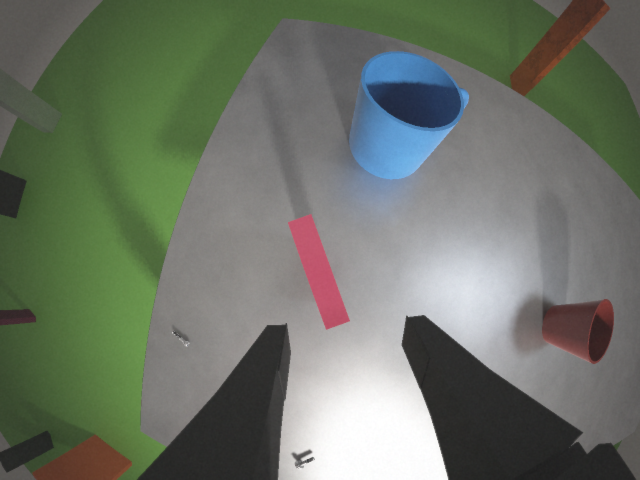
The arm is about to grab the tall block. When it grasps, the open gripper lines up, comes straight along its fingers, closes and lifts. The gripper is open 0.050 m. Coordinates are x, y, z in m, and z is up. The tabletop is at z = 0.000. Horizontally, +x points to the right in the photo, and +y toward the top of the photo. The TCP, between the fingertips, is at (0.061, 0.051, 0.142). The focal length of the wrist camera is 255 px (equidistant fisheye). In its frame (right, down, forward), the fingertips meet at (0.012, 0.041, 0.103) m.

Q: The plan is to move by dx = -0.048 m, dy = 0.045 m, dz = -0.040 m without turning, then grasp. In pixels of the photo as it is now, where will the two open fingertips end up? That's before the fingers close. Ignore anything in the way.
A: (220, 244) and (301, 240)

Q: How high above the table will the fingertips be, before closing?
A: 0.102 m

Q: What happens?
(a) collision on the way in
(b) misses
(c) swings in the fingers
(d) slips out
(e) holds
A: a

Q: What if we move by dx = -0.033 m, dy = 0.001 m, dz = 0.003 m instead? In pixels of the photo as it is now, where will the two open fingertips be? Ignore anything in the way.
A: (215, 332) and (330, 333)

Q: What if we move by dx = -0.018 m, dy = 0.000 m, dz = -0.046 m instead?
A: (269, 319) and (351, 316)

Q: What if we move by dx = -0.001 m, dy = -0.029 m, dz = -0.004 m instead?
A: (289, 393) and (395, 386)

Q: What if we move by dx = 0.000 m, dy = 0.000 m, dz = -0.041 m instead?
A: (297, 321) and (381, 316)

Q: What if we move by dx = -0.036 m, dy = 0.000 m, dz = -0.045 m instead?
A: (241, 317) and (322, 317)

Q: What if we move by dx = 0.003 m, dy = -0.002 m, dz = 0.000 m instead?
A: (295, 343) and (409, 335)

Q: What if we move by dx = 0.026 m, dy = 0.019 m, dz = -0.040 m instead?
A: (343, 289) and (424, 283)

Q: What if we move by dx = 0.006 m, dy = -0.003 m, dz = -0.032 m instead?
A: (306, 330) and (395, 324)
